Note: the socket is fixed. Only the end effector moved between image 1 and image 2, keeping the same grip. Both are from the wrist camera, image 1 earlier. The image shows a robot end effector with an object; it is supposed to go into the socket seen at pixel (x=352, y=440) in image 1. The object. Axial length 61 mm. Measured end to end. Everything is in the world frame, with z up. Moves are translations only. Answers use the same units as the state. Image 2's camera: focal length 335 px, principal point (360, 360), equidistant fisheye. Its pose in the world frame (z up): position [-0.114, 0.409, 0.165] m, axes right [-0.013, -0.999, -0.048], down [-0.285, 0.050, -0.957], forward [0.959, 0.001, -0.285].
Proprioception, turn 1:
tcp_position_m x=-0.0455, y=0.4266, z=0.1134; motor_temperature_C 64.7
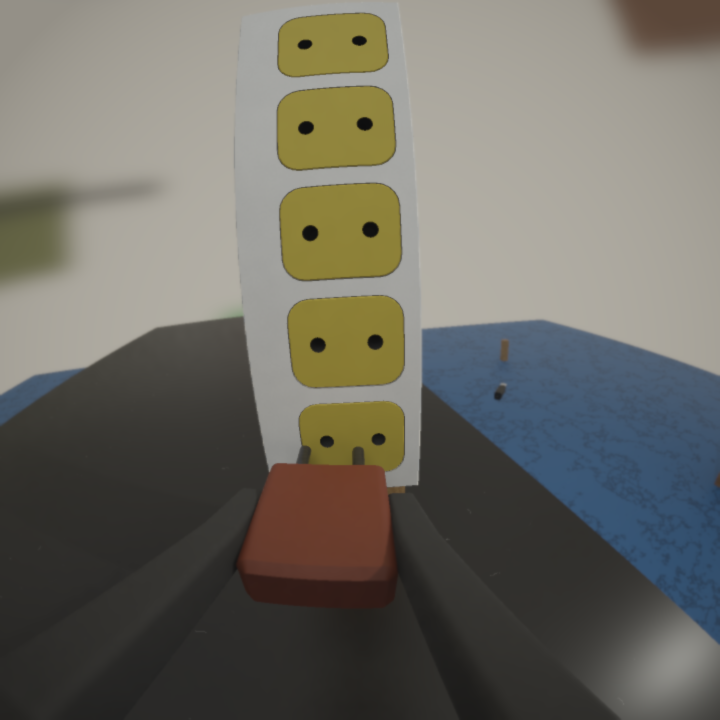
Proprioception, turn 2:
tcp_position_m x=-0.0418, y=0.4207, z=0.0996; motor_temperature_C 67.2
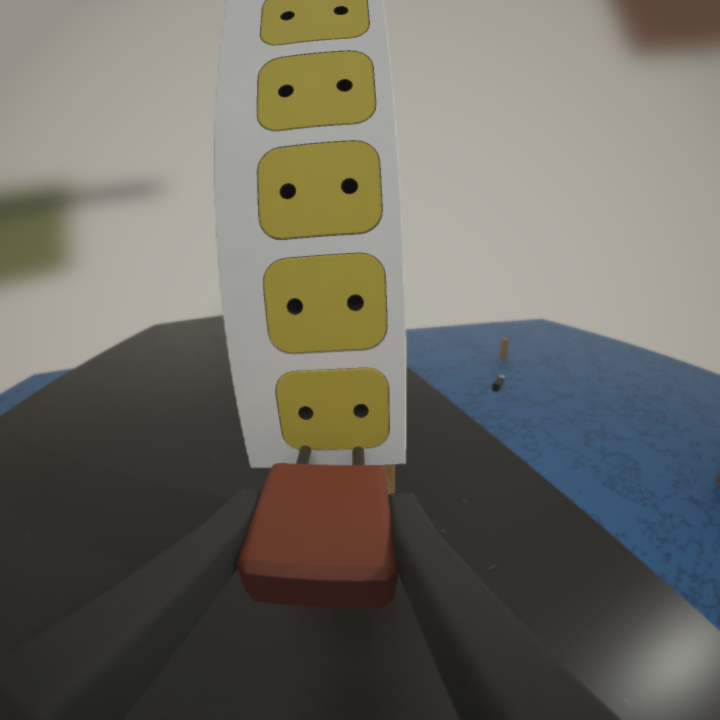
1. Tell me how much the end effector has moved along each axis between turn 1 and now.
x=0.0037, y=-0.0059, z=-0.0138
